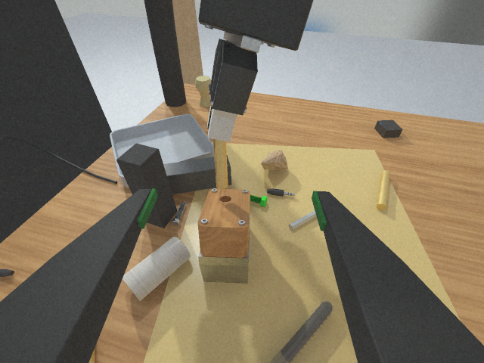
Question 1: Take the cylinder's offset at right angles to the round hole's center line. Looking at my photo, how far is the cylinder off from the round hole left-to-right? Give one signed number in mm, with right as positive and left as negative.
-2.5 mm
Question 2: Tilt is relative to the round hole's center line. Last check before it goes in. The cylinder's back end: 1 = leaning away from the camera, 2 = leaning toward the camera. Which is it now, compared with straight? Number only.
1
